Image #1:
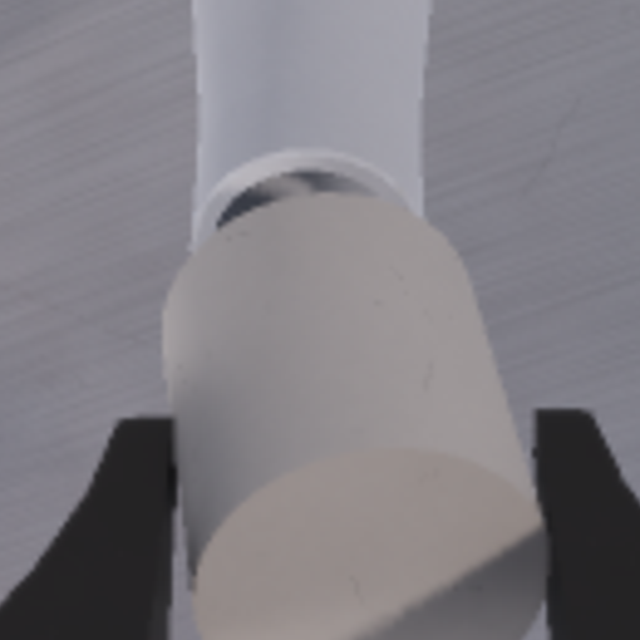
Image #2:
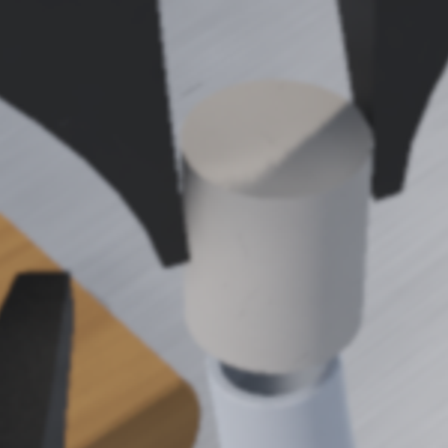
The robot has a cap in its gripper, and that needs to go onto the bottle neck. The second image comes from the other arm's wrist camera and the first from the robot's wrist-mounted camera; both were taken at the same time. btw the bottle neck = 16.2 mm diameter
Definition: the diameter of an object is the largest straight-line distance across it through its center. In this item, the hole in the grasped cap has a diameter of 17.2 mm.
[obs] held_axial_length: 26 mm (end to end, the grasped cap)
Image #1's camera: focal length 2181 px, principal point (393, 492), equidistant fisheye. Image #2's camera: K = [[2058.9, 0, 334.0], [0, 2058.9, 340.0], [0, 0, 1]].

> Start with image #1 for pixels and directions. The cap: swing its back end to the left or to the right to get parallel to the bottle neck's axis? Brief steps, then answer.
Leading end at (318, 322)
20 mm back along its center line: (360, 523)
If it were straight, that would be at (317, 528)
The difference has a component of 42.5 px to the right
At about 17.07 px/mm, that's 42.5 / 17.07 = 2.5 mm
Its back end leans asin(2.5 / 20) = 7° that way, so its leading end points to the left
Final answer: Left
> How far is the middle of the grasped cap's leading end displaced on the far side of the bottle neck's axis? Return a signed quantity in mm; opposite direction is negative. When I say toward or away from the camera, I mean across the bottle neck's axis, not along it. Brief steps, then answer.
Image #1: leading end at (318, 322), bottle neck at (308, 251)
Image #2: leading end at (273, 312), bottle neck at (274, 354)
Let g be the gap along the axis, d the offset away from image #1's camera, and s the offset to the right in image #1
s ≈ 0.7 mm
In image #1 it looks 4.7 mm out along the axis: 0.58 g + 0.82 d = 4.7
In image #2 it looks 4.9 mm out along the axis: 0.68 g - 0.72 d + 0.15 s = 4.9
Solving: g = 7.5 mm, d = 0.4 mm
Final answer: 0.4
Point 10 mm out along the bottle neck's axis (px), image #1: (307, 340)
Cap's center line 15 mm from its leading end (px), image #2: (275, 212)
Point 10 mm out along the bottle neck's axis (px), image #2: (265, 296)
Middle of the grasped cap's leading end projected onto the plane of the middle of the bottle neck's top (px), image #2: (280, 355)
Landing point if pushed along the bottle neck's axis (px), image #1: (318, 256)
